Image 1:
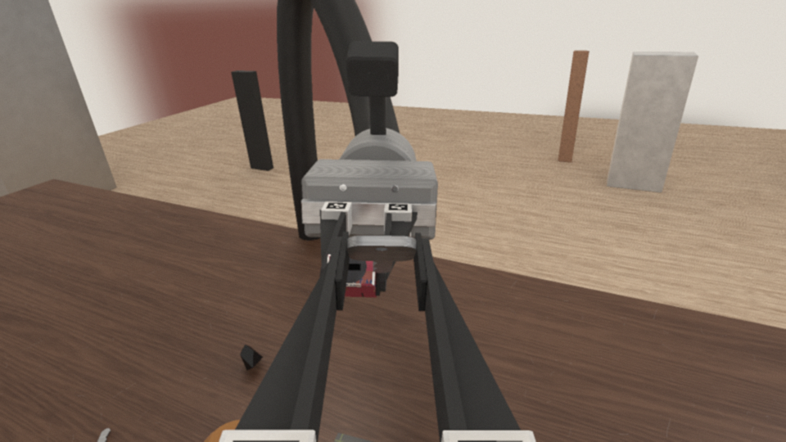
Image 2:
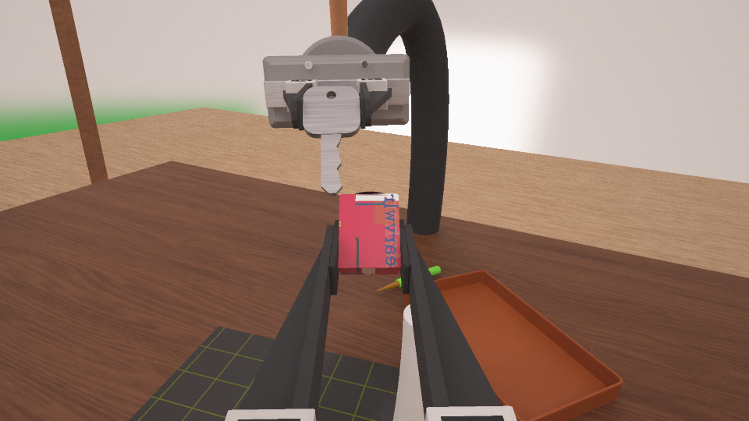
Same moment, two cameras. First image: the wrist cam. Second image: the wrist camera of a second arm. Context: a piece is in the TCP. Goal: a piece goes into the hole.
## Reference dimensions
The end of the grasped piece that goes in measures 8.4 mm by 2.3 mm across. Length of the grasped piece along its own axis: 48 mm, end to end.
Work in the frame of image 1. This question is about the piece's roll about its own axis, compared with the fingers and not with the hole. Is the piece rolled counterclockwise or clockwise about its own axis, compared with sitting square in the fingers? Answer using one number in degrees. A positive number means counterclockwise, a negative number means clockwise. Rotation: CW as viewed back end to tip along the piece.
0
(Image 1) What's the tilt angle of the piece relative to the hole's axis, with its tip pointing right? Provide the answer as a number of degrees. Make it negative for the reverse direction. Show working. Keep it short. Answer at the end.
Tip at [381, 270]
30 mm back along its center line: [381, 254]
If it were straight, that would be at [378, 249]
The difference has a component of 1.6 px right
At about 2.77 px/mm, that's 1.6 / 2.77 = 0.6 mm
Its back end leans asin(0.6 / 30) = 1° that way, so its tip points left
=> -1
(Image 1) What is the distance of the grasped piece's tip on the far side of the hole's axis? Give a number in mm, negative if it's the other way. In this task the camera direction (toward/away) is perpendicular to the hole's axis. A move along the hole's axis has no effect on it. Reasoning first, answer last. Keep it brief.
Image 1: tip at [381, 270], hole at [350, 266]
Image 2: tip at [332, 194], hole at [369, 198]
Let g be the gap along the axis, d the offset away from image 1's camera, and s the offset to the right in image 1
s ≈ 12.6 mm
In image 1 it looks -6.3 mm out along the axis: 0.28 g + 0.95 d - 0.12 s = -6.3
In image 2 it looks 1.7 mm out along the axis: 0.94 g + 0.33 d + 0.1 s = 1.7
Solving: g = 2.5 mm, d = -5.8 mm
=> -5.8
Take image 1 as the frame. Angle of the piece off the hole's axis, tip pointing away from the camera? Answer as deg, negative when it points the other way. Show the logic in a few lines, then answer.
Tip at [381, 270]
30 mm back along its center line: [381, 254]
If it were straight, that would be at [378, 249]
The difference has a component of 5.1 px closer to the camera
At about 2.66 px/mm, that's 5.1 / 2.66 = 1.9 mm
Its back end leans asin(1.9 / 30) = 4° that way, so its tip points farther from the camera
=> 4
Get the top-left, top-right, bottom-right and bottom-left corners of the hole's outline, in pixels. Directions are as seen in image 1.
[339, 263], [360, 263], [360, 270], [339, 270]
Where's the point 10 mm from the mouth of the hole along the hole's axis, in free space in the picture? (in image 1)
[347, 260]
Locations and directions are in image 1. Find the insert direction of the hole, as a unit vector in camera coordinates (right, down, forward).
[0.01, 0.36, 0.93]
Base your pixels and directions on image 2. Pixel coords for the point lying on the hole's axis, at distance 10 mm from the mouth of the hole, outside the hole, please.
[369, 173]
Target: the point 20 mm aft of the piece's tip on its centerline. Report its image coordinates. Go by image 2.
[332, 147]
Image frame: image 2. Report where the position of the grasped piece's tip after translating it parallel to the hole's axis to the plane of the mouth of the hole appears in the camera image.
[332, 200]
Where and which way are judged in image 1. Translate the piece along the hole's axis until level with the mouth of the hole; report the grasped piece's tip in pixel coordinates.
[381, 271]
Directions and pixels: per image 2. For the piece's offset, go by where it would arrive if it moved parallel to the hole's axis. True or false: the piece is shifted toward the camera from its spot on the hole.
False
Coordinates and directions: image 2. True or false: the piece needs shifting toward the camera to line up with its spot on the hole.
True
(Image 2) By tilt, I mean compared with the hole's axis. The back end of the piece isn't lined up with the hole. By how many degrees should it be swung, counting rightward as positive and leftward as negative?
+2°
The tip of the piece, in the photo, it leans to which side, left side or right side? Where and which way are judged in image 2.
right
